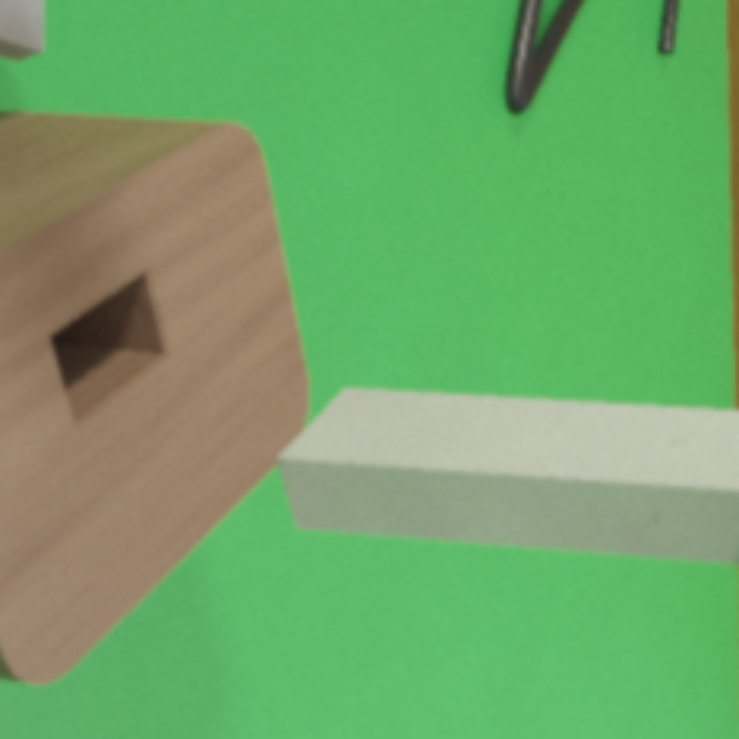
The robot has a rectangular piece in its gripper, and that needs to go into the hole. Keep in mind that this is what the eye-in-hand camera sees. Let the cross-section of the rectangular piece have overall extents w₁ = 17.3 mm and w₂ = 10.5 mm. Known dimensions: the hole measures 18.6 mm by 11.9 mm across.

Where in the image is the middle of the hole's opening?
[114, 346]

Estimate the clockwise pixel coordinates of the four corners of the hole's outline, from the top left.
[53, 337], [148, 272], [168, 354], [77, 424]

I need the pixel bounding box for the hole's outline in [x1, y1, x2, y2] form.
[53, 272, 168, 424]

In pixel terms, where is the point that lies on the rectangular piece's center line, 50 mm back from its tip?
[688, 482]

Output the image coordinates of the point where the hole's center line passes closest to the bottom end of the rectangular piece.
[282, 360]

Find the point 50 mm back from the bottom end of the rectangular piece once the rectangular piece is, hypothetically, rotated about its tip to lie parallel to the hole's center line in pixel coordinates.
[689, 493]

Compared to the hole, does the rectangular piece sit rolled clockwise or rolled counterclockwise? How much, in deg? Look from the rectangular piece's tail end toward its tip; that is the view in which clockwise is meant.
counterclockwise, 1°

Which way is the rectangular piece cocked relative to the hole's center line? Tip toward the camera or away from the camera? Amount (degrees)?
away, 1°

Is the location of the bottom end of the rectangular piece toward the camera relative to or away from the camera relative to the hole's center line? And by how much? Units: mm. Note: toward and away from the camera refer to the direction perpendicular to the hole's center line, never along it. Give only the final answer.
away, 11.0 mm

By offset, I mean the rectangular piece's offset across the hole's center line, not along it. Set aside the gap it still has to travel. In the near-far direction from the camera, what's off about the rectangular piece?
It's too far from the camera.

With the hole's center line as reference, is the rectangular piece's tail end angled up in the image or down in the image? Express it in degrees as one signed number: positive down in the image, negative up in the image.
-2

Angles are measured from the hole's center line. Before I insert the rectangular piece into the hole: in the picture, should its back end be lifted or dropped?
Dropped

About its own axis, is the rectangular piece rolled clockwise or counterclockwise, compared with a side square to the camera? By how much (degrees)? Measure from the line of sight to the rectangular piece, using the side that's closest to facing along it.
counterclockwise, 34°
